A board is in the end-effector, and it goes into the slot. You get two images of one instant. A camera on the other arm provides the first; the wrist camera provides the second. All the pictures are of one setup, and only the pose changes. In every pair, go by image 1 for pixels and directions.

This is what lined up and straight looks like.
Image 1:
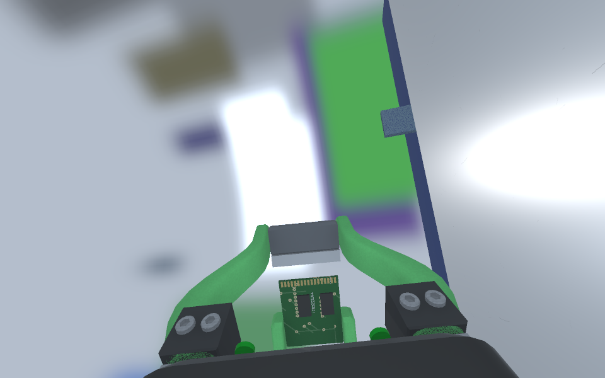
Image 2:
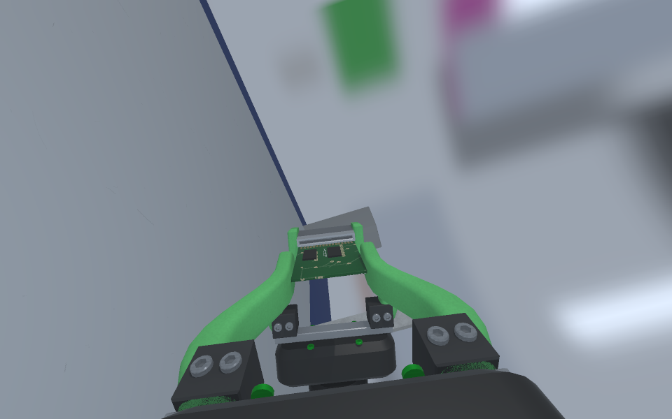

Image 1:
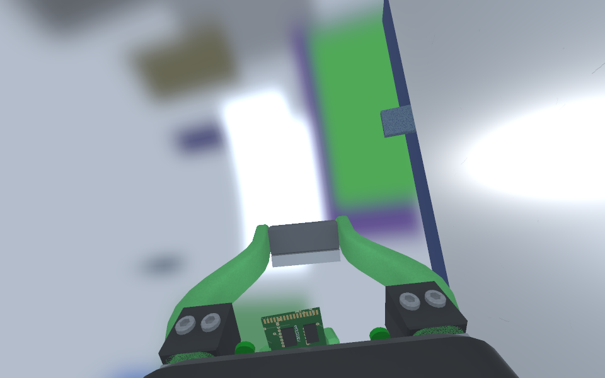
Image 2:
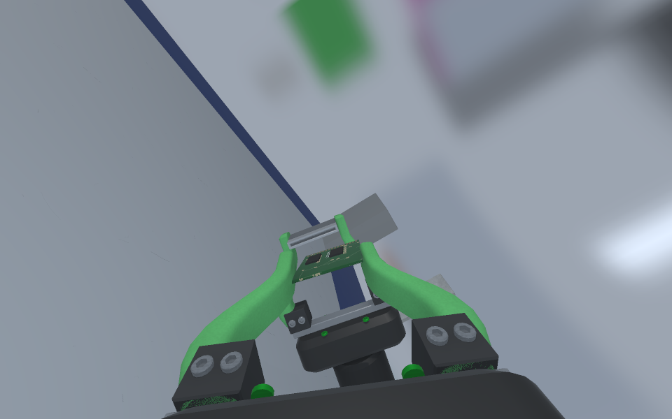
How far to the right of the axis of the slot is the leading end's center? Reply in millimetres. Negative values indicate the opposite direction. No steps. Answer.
-13.0
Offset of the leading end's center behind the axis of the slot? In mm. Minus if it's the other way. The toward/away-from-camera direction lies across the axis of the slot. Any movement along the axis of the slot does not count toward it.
-2.8
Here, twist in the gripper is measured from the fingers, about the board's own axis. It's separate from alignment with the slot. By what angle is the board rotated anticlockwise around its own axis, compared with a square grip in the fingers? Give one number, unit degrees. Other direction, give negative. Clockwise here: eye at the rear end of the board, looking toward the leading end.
+12.2
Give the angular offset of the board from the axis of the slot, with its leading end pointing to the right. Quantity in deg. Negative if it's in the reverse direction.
-4.8
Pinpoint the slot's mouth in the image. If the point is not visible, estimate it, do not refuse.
(306, 262)
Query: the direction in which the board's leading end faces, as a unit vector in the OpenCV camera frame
[-0.18, -0.94, -0.30]
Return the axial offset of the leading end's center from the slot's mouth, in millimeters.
29.8

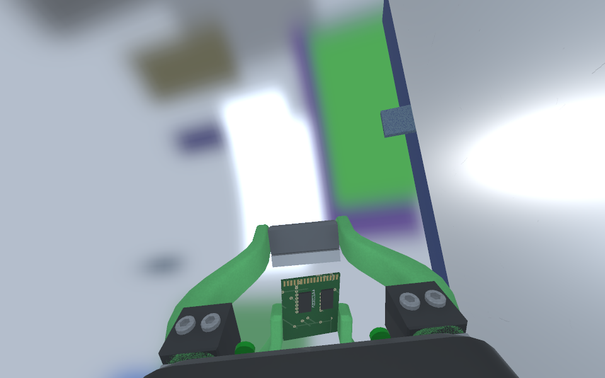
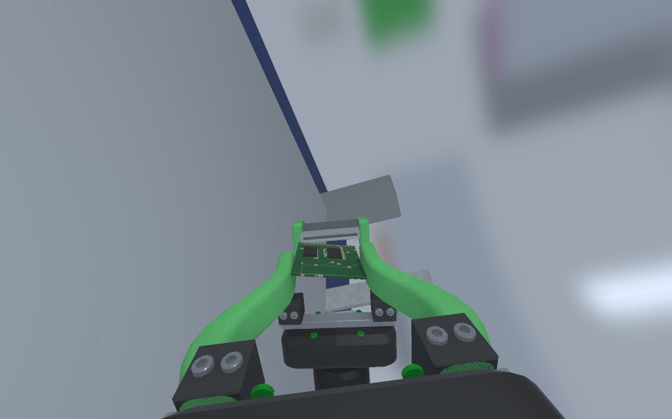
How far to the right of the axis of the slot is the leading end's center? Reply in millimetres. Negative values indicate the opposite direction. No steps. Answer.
+1.9
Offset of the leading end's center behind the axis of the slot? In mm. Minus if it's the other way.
-1.5
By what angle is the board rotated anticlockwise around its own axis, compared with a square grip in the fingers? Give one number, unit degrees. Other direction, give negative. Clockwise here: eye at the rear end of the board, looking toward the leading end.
-10.8
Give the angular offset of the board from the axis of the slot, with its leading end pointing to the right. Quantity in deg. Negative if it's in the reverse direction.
+5.3
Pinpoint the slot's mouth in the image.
(306, 262)
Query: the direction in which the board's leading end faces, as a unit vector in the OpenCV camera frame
[-0.01, -0.96, -0.29]
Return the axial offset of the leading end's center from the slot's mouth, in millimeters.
8.6

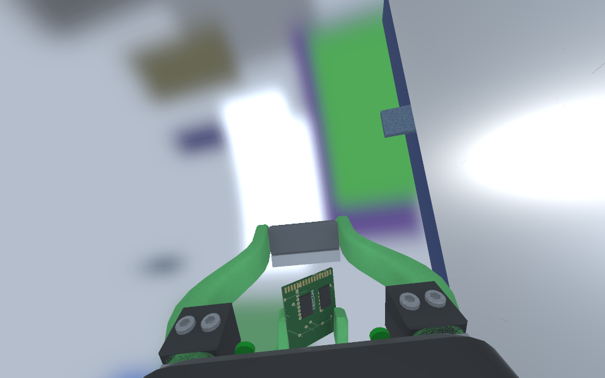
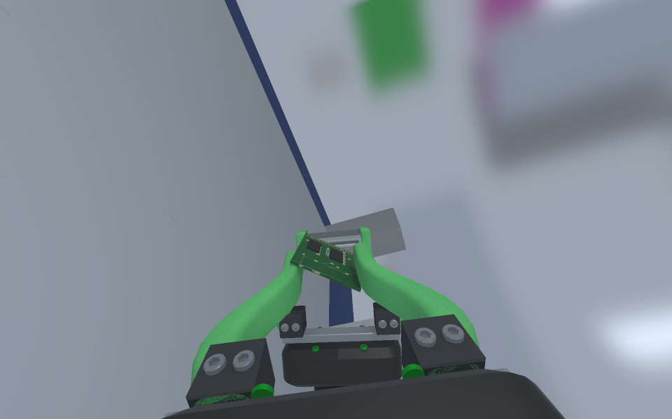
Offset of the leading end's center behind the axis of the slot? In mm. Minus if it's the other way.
+3.2
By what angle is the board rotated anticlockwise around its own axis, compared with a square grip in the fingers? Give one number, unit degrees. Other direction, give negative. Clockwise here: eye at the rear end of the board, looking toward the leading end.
-29.2
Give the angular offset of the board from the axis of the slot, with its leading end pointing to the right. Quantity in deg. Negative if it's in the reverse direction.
0.0
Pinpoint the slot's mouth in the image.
(306, 262)
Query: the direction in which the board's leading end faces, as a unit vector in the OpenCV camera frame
[-0.10, -0.98, -0.17]
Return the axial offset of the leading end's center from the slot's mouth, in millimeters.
11.6

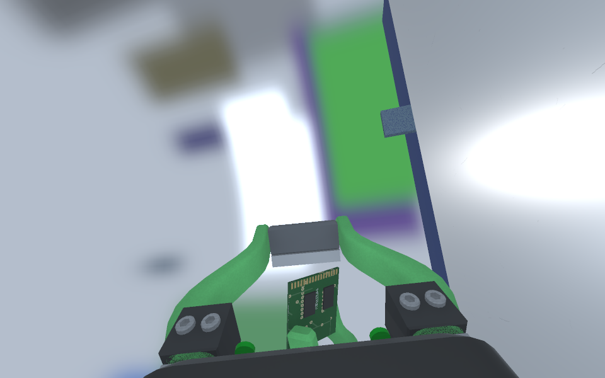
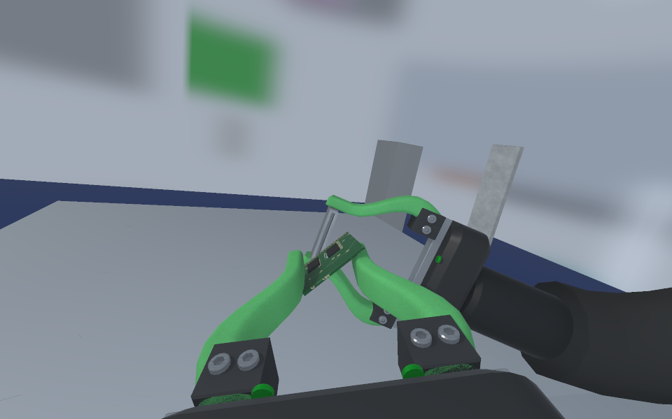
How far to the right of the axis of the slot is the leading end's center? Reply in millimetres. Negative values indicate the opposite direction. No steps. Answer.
+4.5
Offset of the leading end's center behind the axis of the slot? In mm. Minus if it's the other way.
-3.0
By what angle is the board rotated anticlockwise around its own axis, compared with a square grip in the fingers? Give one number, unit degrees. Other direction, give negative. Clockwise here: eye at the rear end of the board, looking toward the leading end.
+30.7
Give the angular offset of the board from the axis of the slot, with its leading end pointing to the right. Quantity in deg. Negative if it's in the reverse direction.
+7.6
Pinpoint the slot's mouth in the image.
(306, 262)
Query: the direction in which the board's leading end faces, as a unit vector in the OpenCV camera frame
[0.03, -0.99, -0.16]
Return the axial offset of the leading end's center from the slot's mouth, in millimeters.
6.7

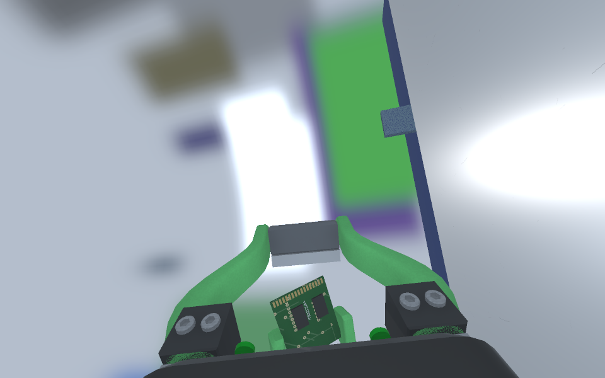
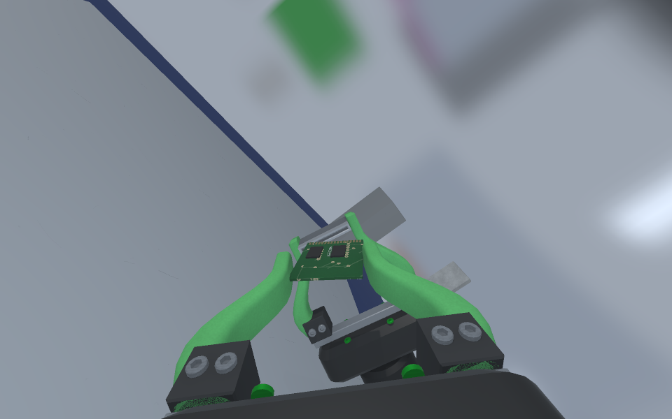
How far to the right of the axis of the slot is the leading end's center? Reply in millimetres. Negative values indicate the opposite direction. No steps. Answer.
-7.2
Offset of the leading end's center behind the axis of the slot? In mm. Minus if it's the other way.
+0.4
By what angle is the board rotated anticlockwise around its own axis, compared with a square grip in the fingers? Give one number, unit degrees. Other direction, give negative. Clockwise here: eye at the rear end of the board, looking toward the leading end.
+0.3
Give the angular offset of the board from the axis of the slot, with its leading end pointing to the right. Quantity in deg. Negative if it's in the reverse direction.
-10.8
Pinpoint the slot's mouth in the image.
(306, 262)
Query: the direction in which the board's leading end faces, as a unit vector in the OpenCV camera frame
[-0.29, -0.94, -0.17]
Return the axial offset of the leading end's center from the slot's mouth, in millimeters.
16.7
